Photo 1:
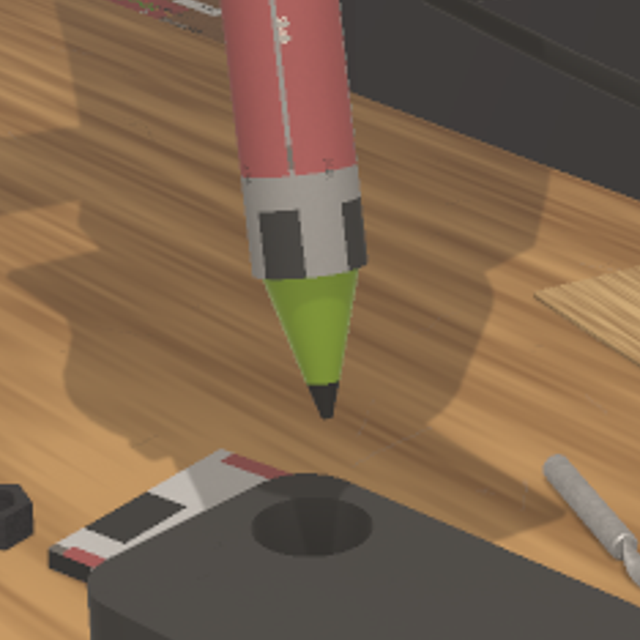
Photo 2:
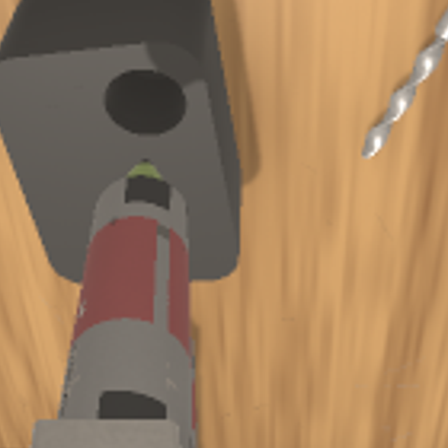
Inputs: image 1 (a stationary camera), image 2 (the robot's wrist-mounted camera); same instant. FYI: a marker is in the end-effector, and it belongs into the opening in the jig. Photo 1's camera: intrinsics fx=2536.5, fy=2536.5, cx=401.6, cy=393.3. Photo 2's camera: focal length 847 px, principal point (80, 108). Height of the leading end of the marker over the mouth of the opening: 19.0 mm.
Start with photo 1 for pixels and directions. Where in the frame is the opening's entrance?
(312, 526)
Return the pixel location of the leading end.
(327, 417)
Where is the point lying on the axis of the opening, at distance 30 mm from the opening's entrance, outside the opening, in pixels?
(307, 353)
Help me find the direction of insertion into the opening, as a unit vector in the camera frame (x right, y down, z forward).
[0.01, 0.90, 0.44]
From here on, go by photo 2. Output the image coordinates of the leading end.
(145, 162)
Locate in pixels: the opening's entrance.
(144, 103)
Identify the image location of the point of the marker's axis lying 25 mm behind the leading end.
(141, 221)
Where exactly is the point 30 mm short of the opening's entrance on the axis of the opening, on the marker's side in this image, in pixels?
(128, 191)
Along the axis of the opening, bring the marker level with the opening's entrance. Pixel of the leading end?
(154, 109)
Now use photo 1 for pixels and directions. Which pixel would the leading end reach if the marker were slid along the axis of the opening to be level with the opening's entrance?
(329, 526)
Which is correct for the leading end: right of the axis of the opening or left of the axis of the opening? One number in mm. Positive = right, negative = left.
3
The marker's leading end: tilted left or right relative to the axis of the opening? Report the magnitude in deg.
5° right
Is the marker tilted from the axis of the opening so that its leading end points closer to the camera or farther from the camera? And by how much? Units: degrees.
15° closer
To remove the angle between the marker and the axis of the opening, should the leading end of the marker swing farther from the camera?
yes
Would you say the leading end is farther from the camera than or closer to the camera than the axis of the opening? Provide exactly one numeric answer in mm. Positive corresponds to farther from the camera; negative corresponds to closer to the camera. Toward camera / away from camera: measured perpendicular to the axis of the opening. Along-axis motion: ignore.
0
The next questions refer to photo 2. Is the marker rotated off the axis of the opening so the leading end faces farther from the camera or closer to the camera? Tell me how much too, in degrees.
15° farther
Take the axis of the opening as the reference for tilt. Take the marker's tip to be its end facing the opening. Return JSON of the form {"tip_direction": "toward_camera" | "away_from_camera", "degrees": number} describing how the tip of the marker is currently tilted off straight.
{"tip_direction": "away_from_camera", "degrees": 15}
